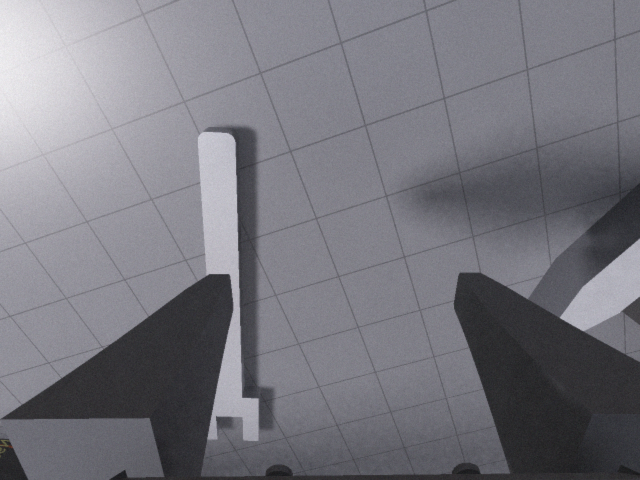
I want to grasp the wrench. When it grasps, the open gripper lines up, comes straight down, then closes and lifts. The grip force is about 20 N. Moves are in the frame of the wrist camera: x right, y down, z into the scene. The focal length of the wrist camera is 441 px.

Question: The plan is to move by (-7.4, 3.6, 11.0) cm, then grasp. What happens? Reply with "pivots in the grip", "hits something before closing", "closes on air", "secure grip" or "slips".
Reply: secure grip

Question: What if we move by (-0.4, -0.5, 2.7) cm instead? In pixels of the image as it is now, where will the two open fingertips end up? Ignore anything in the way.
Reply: (235, 270) and (427, 269)
